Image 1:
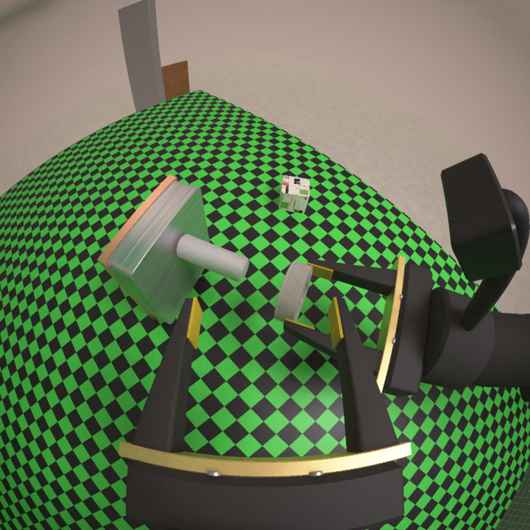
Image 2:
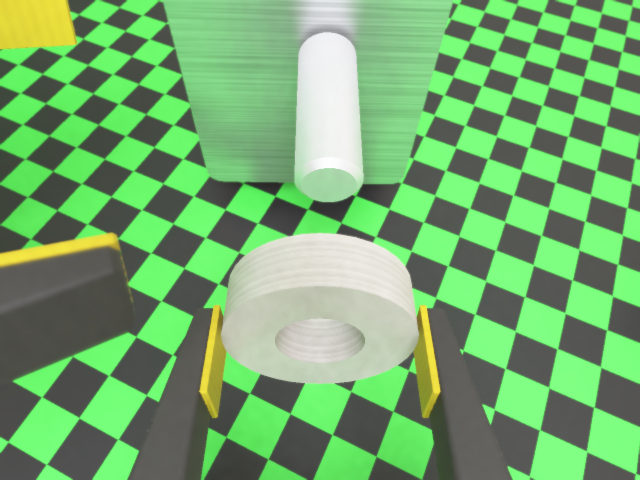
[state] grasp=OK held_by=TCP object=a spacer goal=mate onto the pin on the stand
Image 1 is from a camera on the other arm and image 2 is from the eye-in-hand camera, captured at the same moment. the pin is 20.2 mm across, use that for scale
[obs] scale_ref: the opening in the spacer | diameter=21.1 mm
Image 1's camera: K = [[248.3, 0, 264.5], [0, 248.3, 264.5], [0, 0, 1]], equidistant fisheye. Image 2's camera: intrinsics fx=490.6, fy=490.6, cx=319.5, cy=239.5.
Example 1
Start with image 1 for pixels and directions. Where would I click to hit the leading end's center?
[285, 290]
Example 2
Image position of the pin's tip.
[244, 270]
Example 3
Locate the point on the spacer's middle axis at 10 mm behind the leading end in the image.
[298, 294]
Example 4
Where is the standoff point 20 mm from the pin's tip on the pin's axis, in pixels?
[269, 280]
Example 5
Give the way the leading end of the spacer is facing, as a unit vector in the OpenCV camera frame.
[-0.92, -0.29, 0.26]
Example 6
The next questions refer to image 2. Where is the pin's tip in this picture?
[328, 185]
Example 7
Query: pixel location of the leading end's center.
[319, 291]
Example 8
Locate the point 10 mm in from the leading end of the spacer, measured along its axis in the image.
[319, 326]
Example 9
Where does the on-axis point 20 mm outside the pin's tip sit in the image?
[329, 245]
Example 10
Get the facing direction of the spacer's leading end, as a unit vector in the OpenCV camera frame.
[0.00, -0.76, 0.65]
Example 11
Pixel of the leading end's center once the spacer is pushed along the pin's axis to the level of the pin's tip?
[319, 184]
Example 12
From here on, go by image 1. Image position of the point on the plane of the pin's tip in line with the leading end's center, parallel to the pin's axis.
[243, 273]
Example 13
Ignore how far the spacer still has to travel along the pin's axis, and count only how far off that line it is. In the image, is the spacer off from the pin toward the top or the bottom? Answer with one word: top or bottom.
bottom
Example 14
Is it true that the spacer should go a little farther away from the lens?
Yes
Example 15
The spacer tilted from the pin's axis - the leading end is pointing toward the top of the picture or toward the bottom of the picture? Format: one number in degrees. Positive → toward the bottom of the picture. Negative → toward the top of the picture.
4
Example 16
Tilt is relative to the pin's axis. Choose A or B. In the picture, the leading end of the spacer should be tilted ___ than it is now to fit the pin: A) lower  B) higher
B
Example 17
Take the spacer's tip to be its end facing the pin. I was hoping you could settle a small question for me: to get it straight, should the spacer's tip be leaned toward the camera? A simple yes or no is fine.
Yes
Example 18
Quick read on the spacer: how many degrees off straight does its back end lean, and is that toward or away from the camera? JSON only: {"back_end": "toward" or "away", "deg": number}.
{"back_end": "toward", "deg": 8}
